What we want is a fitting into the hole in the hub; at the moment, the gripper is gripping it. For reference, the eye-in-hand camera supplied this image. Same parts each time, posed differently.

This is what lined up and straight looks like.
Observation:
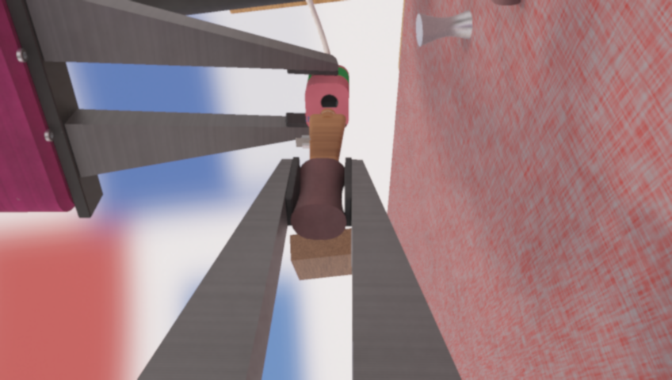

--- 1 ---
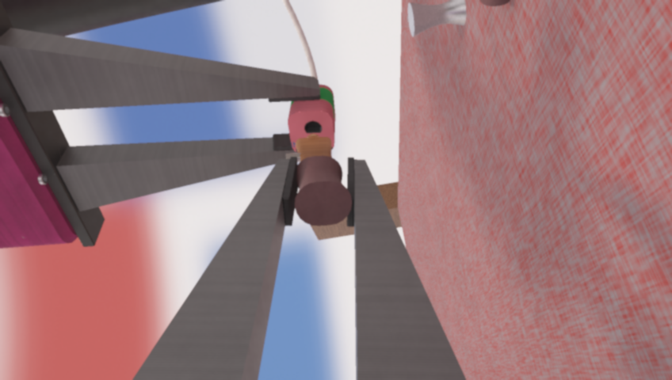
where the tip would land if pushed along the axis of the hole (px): (313, 133)
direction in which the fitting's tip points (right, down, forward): [-0.09, -0.36, 0.93]

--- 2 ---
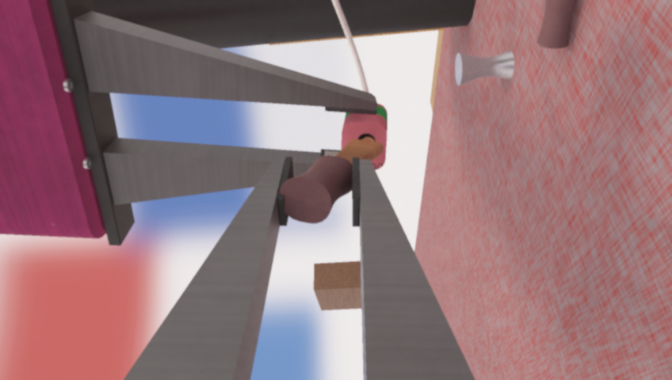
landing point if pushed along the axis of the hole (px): (369, 142)
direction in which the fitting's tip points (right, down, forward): [0.33, -0.33, 0.89]

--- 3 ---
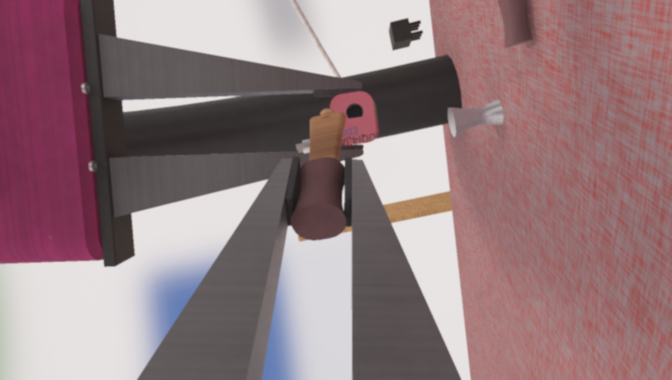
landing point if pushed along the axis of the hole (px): (333, 115)
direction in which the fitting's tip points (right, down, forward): [0.03, -0.59, 0.81]

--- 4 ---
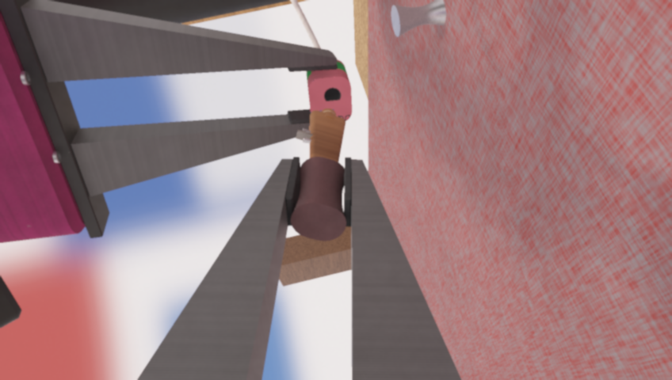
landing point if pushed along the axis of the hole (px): (324, 95)
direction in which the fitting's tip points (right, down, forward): [0.03, -0.59, 0.81]
